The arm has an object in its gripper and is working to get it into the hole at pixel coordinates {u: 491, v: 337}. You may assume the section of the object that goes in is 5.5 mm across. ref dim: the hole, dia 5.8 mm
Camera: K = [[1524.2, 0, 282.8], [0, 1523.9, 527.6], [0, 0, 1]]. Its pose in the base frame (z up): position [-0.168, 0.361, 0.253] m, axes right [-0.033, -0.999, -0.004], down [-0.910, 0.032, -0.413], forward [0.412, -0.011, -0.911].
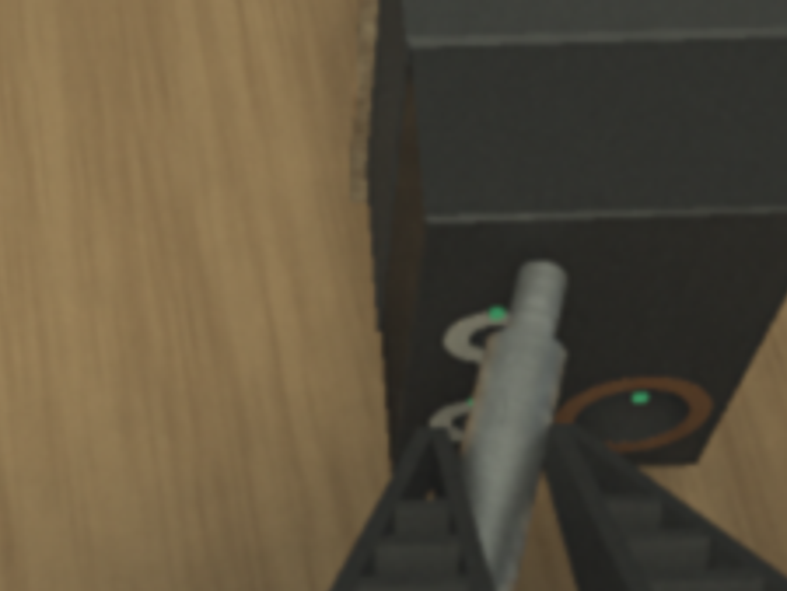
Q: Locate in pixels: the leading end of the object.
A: [544, 270]
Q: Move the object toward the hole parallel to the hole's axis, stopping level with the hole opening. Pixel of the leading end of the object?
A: [542, 257]
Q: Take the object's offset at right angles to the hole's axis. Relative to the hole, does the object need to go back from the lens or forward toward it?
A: Back from the lens, 16.0 mm.
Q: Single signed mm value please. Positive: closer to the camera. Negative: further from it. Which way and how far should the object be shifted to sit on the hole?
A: -16.0
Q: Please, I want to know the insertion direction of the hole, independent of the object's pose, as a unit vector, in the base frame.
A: [1.00, 0.00, 0.00]
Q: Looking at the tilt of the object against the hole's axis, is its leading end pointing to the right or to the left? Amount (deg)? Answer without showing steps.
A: right, 16 degrees
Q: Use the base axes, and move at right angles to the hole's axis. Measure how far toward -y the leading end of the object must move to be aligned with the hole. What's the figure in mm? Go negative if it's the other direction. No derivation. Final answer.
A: -3.8
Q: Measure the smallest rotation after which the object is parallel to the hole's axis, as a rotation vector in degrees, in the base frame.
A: [0, 0, 17]
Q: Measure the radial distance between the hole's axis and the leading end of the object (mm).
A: 17.4 mm
